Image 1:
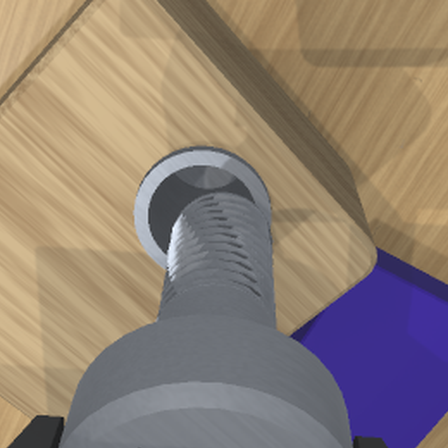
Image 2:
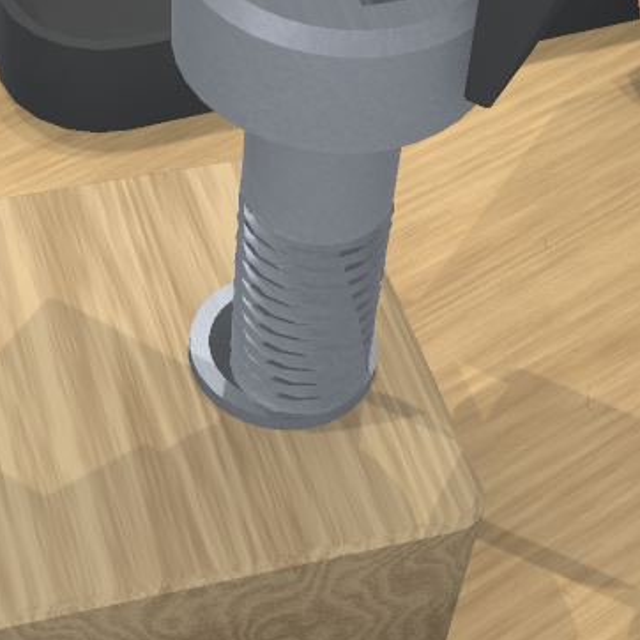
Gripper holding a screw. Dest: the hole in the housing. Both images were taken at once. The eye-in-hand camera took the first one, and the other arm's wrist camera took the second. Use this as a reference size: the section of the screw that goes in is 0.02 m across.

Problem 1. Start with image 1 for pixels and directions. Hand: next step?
Shift the screw 4 mm left and 3 mm towards the camera. Then slide it straight in.
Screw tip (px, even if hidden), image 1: [222, 237]
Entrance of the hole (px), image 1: [202, 218]
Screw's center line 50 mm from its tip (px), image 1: [212, 386]
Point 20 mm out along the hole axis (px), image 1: [199, 265]
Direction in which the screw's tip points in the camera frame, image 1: [0.03, -0.61, 0.79]
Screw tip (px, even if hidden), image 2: [298, 364]
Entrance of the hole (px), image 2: [283, 343]
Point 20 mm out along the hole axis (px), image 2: [296, 250]
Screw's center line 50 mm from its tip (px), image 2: [326, 107]
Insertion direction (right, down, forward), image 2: [-0.07, 0.62, 0.78]
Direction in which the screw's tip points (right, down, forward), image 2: [-0.05, 0.62, 0.78]
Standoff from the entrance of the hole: 1 mm
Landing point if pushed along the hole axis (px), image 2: [297, 370]
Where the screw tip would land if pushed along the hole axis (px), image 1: [222, 234]
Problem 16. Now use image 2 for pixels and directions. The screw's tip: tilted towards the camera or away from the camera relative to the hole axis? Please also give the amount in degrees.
0 degrees
